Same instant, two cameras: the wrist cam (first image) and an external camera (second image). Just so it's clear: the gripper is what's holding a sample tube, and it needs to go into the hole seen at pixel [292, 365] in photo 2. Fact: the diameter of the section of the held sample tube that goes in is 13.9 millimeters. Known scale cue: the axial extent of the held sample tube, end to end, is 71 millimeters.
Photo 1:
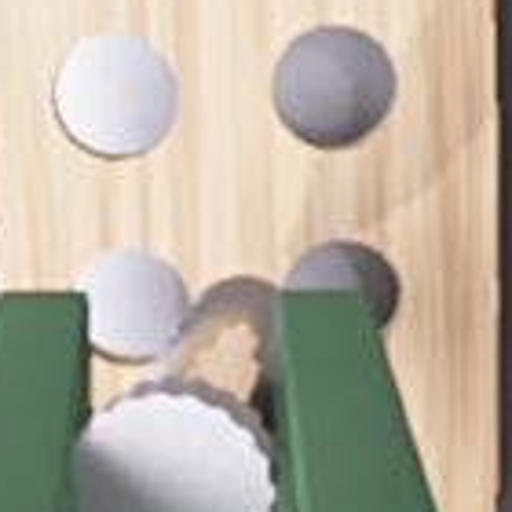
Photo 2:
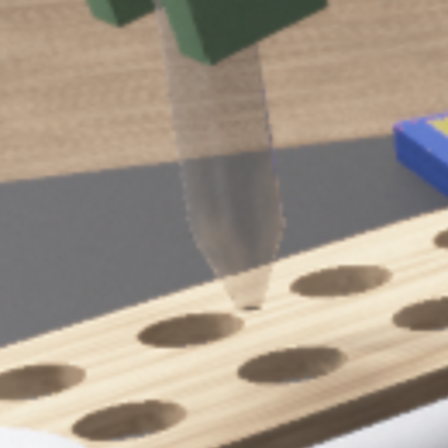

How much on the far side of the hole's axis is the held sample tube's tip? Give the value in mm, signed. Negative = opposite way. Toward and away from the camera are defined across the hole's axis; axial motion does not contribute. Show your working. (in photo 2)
Photo 2: tip at (250, 309), hole at (292, 365)
Photo 1: tip at (253, 308), hole at (341, 300)
Let g be the gap along the axis, d the offset away from photo 2's camera, and s the offset to the right in photo 2
s ≈ -4.8 mm
In photo 2 it looks 9.3 mm out along the axis: 0.95 g + 0.32 d = 9.3
In photo 1 it looks -11.2 mm across the axis (right is positive): -0.8 d + 0.6 s = -11.2
Solving: g = 6.3 mm, d = 10.4 mm
Final answer: 10.4
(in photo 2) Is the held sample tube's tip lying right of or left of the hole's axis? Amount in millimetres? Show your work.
Tip at (250, 309), hole at (292, 365)
Gap along the axis ≈ 6.3 mm
Pushed straight in, it lands at (256, 348)
Its miss has a component of 32.5 px left
Scale that way ≈ 6.76 px/mm
Offset = 32.5 / 6.76 = 4.8 mm
Final answer: left, 4.8 mm
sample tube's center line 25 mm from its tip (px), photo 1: (231, 357)
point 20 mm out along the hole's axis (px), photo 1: (348, 346)
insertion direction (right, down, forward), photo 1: [0.07, -0.24, 0.97]
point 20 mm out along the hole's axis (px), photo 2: (271, 238)
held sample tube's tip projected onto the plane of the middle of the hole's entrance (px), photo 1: (254, 295)
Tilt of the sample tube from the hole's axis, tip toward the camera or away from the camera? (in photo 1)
away
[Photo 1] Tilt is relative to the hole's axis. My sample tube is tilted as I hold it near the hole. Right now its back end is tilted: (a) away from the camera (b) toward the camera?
b
